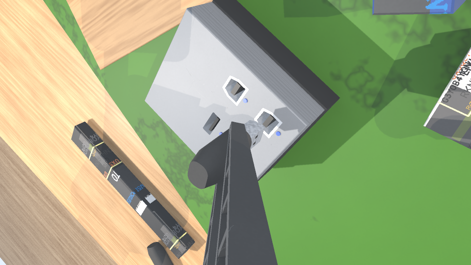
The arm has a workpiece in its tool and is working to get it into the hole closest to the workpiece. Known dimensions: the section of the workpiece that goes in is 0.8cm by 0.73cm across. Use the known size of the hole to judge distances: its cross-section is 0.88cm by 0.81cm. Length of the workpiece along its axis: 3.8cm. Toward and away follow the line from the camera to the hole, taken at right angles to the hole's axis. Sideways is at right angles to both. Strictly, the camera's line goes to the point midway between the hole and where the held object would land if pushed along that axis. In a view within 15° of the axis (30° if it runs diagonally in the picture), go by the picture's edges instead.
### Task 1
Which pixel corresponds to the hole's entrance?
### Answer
[266, 122]
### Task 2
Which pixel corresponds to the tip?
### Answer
[255, 129]
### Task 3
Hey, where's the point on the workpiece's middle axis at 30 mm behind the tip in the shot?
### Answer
[210, 164]
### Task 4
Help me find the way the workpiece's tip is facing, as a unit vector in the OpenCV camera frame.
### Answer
[0.57, -0.43, 0.70]
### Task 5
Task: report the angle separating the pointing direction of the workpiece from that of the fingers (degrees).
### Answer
35°
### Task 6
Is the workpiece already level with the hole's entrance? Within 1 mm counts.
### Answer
No
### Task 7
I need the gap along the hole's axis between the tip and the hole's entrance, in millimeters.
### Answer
7.8 mm
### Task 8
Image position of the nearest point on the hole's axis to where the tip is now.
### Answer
[257, 129]
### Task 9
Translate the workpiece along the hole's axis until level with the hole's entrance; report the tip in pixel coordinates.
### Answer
[265, 122]
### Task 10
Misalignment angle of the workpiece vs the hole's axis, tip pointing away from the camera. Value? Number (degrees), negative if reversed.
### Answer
-2
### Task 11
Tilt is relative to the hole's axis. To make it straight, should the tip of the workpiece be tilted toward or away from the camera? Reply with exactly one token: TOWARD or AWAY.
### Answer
AWAY
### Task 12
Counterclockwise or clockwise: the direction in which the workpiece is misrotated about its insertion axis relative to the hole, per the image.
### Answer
counterclockwise
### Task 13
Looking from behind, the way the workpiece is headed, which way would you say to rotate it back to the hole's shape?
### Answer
Clockwise.
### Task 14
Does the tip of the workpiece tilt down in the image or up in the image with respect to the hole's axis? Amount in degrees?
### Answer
Up, 1°
